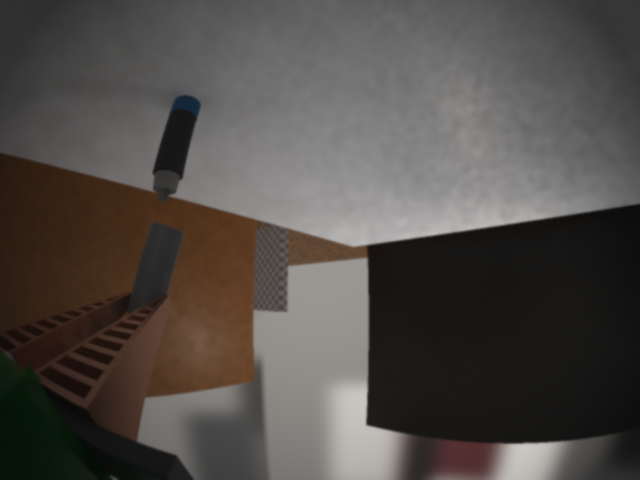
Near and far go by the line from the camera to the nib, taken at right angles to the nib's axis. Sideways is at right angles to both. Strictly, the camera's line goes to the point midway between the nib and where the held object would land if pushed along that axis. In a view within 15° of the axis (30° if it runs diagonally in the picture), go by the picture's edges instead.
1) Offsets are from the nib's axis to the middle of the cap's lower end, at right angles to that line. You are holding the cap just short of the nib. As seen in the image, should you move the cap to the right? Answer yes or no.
No
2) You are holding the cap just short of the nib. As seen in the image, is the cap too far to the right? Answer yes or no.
Yes
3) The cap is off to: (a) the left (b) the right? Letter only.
b
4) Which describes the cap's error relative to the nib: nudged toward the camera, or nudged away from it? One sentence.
It's nudged away from the camera.
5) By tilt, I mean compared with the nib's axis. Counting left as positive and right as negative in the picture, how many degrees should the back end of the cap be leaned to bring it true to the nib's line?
-12°
